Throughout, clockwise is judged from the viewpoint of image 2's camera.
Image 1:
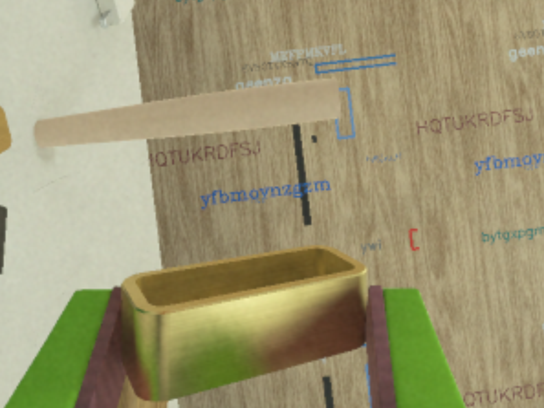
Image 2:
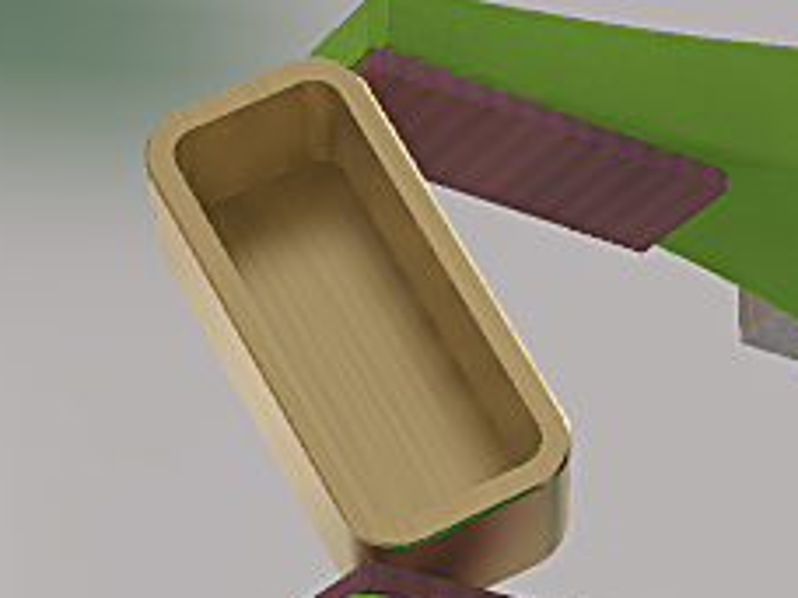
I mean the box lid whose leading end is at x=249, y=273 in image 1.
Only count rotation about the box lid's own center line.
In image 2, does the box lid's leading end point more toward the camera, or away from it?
toward
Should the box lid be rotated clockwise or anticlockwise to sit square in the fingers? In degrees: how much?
clockwise, 28°
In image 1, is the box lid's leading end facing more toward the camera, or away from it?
toward
